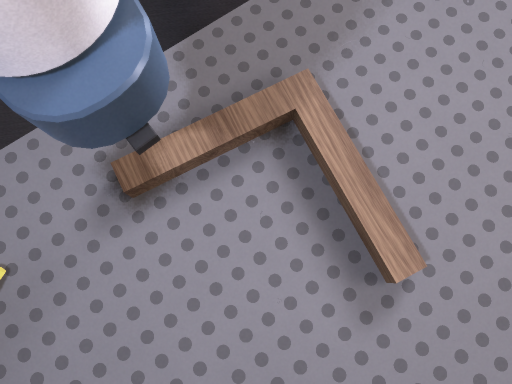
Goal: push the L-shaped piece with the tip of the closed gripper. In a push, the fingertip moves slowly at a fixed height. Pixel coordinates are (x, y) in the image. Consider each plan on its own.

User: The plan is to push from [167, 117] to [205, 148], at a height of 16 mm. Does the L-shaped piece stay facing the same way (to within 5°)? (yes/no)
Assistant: no

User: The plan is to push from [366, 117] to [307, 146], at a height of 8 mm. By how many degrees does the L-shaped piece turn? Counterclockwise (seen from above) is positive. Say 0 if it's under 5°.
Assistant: 0

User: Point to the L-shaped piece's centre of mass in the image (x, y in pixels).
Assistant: [282, 157]

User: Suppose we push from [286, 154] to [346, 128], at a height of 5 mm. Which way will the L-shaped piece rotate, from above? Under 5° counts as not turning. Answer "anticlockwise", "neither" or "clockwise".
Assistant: neither

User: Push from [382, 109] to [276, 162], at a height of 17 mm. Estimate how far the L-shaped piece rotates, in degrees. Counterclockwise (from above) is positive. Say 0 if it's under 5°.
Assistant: 0

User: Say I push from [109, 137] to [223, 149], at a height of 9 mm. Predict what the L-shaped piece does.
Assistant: It slides, and turns counterclockwise by about 15° (seen from above).

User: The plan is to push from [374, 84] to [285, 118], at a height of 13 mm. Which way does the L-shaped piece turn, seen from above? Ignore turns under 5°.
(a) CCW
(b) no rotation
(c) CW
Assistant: a

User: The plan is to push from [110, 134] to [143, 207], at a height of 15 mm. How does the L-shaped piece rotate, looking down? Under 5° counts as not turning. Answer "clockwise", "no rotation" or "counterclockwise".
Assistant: counterclockwise

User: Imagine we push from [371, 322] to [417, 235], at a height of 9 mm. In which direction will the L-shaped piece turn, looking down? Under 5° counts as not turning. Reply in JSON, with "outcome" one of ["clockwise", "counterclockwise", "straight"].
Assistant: {"outcome": "counterclockwise"}

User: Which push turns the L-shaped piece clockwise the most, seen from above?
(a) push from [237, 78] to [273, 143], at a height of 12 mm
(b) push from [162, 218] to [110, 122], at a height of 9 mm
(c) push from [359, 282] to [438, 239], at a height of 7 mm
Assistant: (b)

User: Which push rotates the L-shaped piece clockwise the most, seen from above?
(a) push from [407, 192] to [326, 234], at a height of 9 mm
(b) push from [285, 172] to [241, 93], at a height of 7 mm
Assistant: (a)
